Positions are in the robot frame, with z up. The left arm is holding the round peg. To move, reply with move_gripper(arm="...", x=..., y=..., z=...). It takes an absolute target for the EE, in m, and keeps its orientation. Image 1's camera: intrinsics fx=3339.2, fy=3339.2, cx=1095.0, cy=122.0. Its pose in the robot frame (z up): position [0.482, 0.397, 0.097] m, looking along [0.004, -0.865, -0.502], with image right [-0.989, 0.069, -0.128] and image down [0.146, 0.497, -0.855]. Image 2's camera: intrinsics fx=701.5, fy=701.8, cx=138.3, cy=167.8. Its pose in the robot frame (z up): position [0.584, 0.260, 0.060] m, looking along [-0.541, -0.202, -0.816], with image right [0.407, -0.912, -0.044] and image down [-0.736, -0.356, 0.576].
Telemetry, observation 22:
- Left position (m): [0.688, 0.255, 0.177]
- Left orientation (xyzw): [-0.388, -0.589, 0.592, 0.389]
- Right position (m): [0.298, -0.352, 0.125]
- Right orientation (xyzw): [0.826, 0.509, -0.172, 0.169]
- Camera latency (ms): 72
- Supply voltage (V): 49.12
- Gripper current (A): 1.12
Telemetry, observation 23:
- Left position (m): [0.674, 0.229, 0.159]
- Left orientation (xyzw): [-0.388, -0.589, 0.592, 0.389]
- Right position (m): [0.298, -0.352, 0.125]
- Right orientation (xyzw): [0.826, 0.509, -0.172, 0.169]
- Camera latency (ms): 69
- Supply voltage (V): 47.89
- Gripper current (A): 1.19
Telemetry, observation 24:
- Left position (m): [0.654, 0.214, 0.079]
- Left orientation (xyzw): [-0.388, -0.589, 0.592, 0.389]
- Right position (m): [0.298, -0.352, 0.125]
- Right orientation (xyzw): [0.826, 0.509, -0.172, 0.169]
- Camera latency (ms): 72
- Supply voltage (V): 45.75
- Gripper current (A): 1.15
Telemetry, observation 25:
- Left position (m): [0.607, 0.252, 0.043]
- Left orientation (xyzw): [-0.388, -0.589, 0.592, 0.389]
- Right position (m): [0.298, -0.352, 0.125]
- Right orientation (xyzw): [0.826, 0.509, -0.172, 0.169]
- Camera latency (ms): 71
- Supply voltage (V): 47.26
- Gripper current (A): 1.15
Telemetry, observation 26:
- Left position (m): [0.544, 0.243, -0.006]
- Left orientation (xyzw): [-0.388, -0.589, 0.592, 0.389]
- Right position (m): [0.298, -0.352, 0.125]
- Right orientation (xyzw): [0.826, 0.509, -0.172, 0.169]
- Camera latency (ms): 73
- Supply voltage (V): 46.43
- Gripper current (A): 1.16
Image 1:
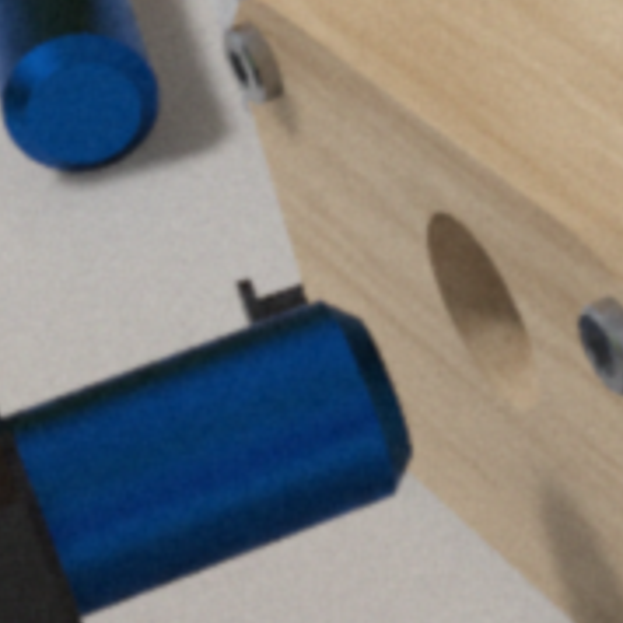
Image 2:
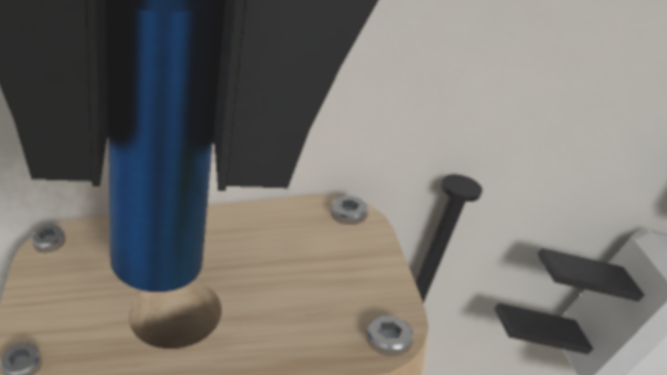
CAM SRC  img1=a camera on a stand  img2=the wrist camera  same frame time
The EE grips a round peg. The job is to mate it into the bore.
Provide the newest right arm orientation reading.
[0.826, 0.509, -0.172, 0.169]
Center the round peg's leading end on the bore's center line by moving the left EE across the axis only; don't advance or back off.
move_gripper(arm="left", x=0.545, y=0.242, z=-0.005)
